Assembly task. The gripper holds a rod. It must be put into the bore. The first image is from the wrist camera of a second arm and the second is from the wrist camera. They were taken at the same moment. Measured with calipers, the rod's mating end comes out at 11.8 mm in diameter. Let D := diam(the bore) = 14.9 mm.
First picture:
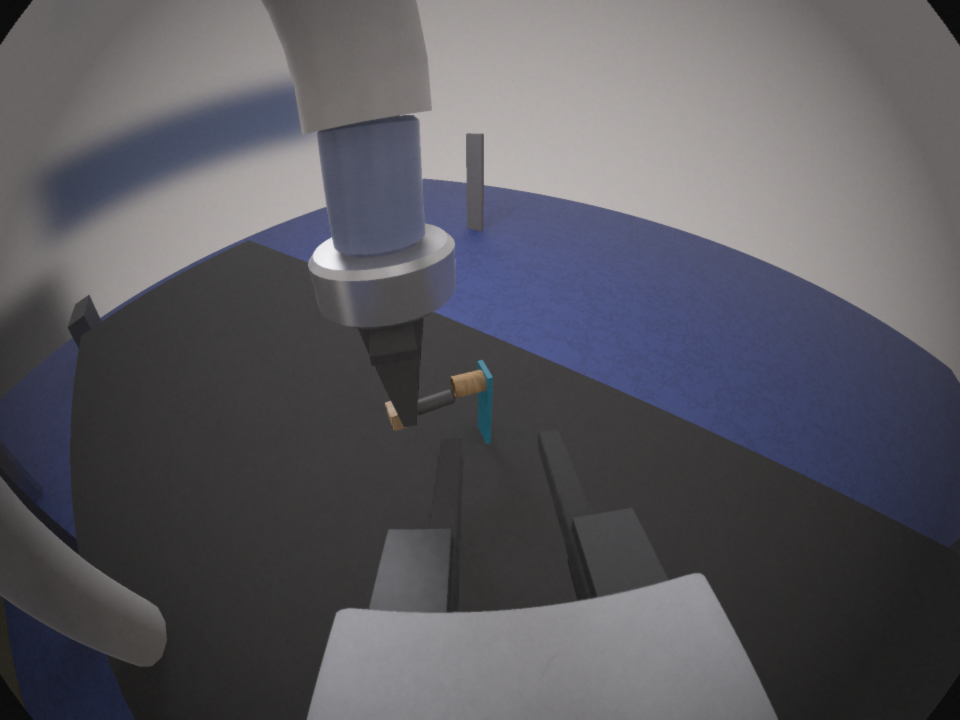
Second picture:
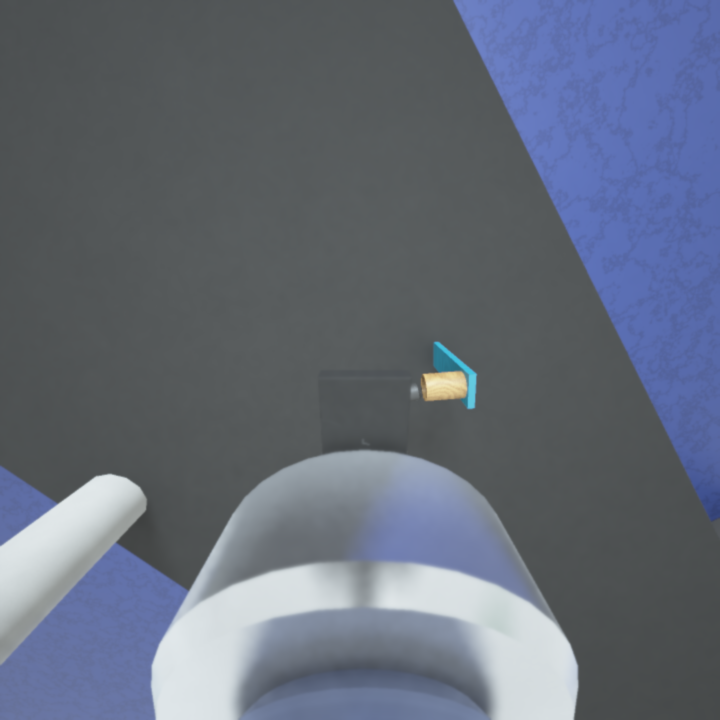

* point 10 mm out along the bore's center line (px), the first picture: (441,390)
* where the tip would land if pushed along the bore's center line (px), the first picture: (455,395)
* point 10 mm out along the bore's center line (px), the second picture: (408,388)
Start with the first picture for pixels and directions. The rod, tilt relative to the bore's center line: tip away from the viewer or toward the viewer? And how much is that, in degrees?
away, 5°
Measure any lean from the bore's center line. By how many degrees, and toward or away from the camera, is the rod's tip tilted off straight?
5 degrees, away from the camera.
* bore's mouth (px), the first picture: (453,387)
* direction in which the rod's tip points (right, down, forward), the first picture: [0.89, -0.29, 0.35]
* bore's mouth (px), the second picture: (423,387)
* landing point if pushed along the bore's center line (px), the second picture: (422,390)
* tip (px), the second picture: (420,390)
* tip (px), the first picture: (453,395)
